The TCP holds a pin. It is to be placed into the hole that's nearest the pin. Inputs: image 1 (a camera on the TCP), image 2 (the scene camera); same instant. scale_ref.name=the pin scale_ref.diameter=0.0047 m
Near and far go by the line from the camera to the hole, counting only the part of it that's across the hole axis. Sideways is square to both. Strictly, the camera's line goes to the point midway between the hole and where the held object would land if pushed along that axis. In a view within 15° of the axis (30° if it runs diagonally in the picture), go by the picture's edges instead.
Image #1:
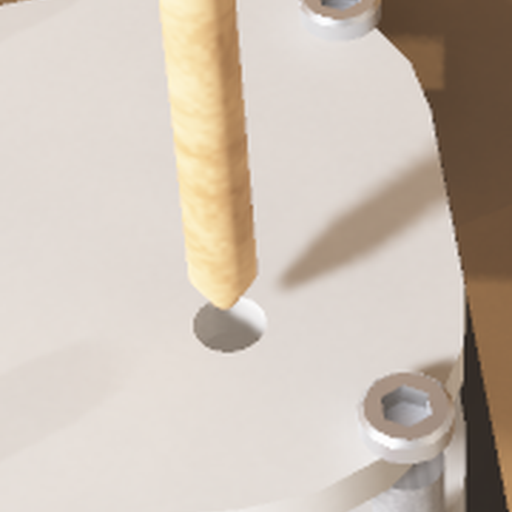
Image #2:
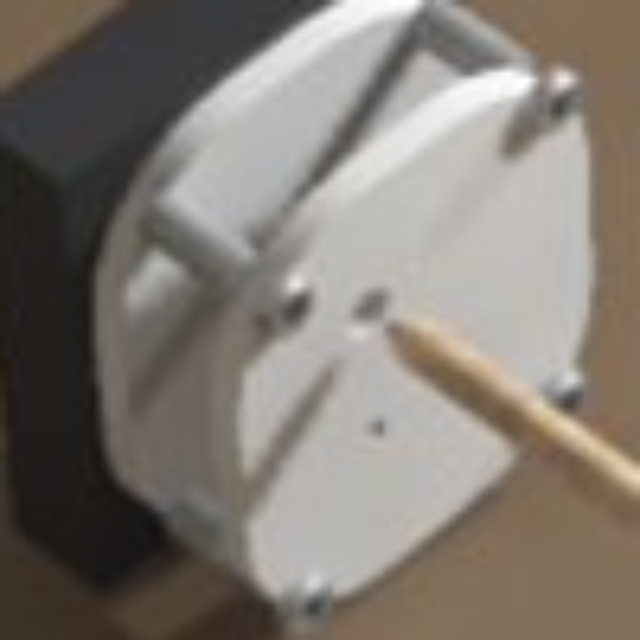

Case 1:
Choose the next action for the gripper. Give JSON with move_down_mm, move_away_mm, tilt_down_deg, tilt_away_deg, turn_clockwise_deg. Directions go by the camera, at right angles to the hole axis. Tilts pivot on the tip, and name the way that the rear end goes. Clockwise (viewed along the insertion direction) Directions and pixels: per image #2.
{"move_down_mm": 0.1, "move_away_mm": -0.1, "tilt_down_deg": 0, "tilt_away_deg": 0, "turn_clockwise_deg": 0}
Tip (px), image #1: (225, 298)
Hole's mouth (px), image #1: (229, 324)
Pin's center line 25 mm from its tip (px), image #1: (200, 28)
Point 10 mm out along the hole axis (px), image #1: (220, 224)
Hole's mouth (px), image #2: (369, 311)
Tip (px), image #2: (391, 325)
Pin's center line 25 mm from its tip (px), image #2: (591, 469)
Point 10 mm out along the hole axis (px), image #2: (448, 368)
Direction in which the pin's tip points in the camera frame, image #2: [-0.73, -0.45, 0.52]
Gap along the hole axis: 3 mm
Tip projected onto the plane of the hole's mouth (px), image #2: (370, 310)
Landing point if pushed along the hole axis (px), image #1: (228, 324)
